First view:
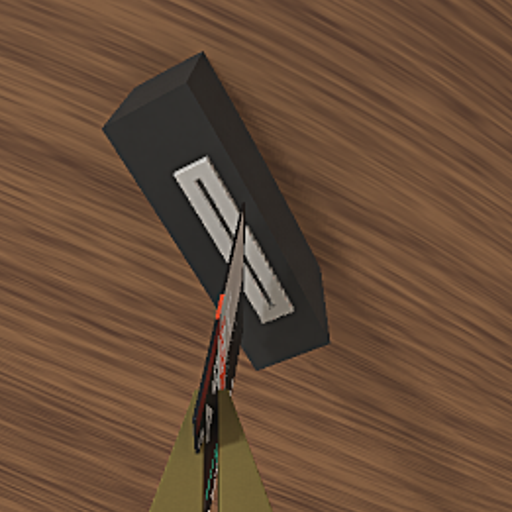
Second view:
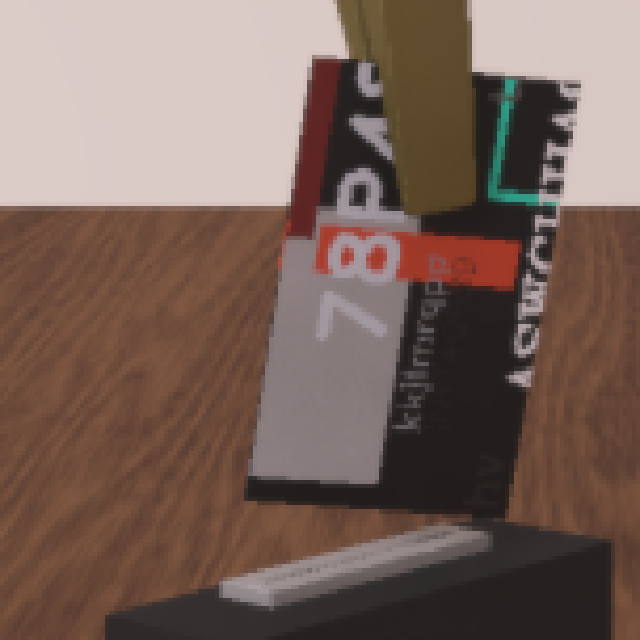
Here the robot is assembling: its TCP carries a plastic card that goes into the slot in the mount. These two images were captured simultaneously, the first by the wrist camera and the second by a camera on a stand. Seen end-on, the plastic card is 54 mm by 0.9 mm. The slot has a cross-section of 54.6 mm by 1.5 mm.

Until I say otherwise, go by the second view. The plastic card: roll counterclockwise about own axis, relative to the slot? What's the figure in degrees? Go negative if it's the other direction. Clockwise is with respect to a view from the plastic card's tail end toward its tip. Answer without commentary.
-28

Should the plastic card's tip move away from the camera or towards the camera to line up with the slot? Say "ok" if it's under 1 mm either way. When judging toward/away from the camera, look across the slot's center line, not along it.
Towards

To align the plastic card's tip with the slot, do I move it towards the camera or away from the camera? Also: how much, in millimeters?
3.9 mm towards

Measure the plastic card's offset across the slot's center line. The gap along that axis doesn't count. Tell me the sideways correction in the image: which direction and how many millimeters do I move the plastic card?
Left, 3.2 mm

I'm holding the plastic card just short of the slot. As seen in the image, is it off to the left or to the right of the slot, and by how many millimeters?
To the right, 3.2 mm

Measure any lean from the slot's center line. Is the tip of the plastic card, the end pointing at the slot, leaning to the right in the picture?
No

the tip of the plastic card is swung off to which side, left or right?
left

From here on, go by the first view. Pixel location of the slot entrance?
[237, 246]

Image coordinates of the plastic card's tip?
[243, 270]

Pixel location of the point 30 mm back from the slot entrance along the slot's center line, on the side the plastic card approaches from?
[232, 293]

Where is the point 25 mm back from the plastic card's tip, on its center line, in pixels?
[233, 319]

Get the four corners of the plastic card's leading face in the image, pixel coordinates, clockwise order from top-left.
[242, 205], [245, 205], [243, 326], [241, 326]

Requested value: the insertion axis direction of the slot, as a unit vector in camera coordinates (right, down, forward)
[0.07, -0.62, 0.78]

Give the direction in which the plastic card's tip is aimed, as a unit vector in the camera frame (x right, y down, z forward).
[0.15, -0.72, 0.68]

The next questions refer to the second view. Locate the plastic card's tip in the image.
[376, 509]

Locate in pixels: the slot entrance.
[359, 555]

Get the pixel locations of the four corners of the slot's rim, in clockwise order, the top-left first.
[264, 579], [442, 532], [449, 533], [271, 580]

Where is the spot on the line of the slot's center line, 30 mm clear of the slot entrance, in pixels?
[358, 401]

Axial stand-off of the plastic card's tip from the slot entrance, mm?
8.2 mm

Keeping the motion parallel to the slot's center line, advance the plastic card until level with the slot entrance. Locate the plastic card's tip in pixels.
[376, 551]

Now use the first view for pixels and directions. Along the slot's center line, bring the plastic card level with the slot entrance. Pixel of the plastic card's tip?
[243, 258]

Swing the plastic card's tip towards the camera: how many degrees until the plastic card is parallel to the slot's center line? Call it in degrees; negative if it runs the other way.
-8

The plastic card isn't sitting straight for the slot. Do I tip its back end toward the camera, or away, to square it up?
Toward
